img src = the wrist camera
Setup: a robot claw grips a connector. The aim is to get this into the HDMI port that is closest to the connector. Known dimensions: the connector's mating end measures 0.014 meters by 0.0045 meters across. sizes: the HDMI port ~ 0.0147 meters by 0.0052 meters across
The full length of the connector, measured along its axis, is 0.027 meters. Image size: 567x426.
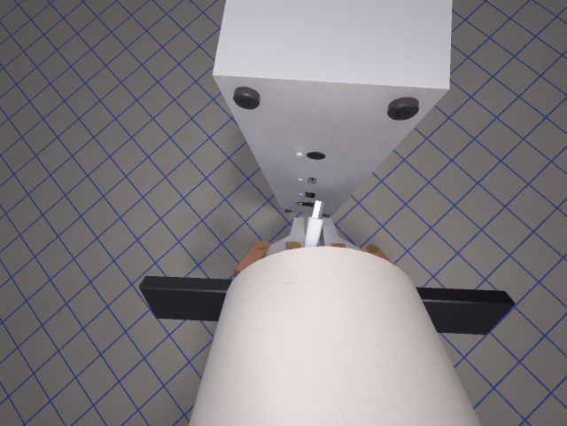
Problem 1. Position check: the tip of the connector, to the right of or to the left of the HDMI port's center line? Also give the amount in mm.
right, 5 mm

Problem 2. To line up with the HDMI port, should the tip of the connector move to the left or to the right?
left

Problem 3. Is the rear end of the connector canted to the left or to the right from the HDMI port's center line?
left

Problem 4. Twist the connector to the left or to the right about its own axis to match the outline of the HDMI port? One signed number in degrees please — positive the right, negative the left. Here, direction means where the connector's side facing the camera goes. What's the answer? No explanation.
-1.9

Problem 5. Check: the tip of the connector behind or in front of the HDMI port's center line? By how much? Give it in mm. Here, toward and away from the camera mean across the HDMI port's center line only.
Unclear from this view: somewhere between 11 mm in front and 0 mm. A closer look or another angle would help.

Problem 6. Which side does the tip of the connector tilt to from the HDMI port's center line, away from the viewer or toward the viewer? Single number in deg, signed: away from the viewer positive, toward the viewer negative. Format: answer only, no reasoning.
-8.7

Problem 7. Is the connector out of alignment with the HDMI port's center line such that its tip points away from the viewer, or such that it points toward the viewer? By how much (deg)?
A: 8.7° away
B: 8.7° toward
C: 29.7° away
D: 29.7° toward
B

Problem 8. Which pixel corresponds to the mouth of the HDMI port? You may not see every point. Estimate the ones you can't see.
[310, 195]

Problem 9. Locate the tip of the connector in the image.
[319, 201]

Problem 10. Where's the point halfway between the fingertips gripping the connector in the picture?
[312, 226]

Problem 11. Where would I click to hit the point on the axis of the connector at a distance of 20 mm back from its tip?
[311, 237]

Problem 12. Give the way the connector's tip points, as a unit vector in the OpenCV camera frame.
[0.22, -0.98, -0.03]

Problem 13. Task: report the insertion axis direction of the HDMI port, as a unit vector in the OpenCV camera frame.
[0.12, -0.98, 0.14]

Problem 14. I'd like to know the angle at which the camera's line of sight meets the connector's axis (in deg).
87.1°

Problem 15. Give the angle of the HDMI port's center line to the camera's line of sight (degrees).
77.2°

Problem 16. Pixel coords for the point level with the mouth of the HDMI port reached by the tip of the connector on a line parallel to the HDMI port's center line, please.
[320, 194]

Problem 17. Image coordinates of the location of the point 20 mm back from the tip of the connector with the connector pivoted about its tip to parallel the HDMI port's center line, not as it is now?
[315, 238]

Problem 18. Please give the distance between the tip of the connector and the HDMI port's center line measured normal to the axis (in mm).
7 mm
